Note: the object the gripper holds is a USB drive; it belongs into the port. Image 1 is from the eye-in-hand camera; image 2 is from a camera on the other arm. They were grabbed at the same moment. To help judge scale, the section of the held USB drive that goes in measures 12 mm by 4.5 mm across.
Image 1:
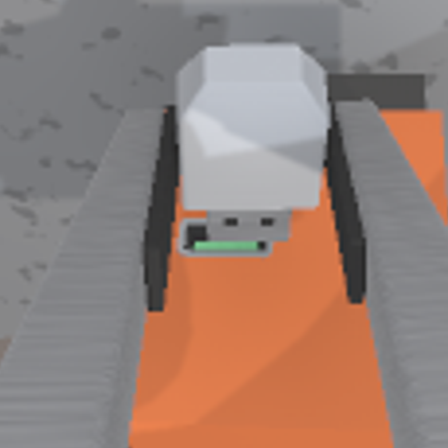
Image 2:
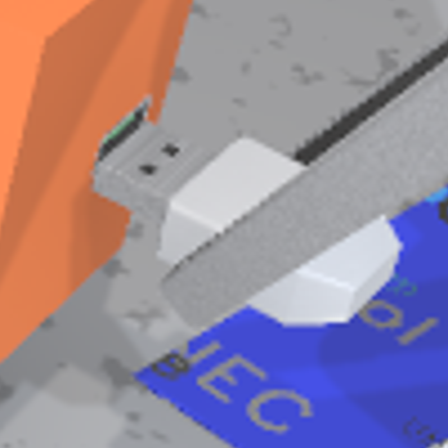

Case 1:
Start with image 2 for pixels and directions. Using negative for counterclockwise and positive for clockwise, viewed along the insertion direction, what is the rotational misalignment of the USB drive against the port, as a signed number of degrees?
-5.1°

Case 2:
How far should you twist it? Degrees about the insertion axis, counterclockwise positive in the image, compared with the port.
-5.1

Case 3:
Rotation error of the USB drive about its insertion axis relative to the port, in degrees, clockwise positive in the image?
-5.1

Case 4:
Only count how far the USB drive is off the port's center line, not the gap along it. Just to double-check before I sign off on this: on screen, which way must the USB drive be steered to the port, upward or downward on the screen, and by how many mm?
Upward, 2 mm

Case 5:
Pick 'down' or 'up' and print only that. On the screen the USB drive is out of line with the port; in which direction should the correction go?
up

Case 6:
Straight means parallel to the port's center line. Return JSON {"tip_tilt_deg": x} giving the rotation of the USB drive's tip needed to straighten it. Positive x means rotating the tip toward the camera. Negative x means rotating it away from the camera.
{"tip_tilt_deg": 3.6}

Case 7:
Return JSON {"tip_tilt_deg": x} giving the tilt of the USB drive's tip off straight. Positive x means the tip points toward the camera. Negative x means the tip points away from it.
{"tip_tilt_deg": -3.6}

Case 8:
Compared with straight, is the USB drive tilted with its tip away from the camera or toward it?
It's tilted with its tip away from the camera.

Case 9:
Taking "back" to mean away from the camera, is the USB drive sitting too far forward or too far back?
too far forward

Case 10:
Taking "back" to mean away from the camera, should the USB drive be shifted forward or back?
back

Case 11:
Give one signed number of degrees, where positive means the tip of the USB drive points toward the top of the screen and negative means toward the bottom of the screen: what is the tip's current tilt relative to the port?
2.2

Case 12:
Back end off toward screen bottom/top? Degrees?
Toward screen bottom, 2.2°
